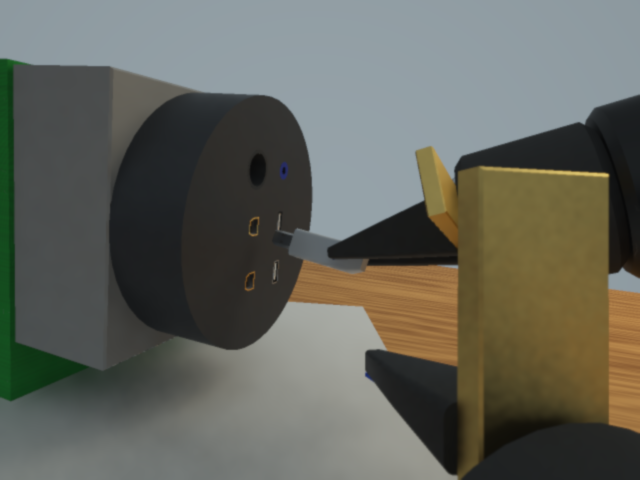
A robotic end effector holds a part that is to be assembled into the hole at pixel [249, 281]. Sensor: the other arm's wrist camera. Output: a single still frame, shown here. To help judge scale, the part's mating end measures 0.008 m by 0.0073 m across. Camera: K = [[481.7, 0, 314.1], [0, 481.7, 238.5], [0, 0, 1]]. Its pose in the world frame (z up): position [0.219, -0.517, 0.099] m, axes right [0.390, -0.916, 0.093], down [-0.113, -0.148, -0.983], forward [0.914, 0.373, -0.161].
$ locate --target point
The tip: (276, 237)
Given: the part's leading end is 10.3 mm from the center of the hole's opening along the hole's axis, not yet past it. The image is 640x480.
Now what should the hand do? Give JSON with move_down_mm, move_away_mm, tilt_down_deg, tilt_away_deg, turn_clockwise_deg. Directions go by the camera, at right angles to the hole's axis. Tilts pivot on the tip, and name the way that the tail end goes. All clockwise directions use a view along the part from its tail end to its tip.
{"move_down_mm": 25.2, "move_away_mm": -0.7, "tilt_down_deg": -6, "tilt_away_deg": 6, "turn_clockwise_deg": -18}
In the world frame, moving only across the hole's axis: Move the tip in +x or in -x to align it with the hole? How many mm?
-x, 6.7 mm
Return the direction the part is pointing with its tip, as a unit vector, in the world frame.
[0.13, 0.99, 0.07]
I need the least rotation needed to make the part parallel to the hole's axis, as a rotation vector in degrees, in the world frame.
[-4, 0, 7]
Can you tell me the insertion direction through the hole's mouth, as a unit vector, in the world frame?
[0.00, 1.00, 0.00]
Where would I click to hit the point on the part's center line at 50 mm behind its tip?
(363, 261)
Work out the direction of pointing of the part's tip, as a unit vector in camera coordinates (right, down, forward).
[-0.85, -0.23, 0.48]
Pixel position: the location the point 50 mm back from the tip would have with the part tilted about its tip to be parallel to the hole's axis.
(369, 252)
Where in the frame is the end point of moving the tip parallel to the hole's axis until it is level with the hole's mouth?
(259, 234)
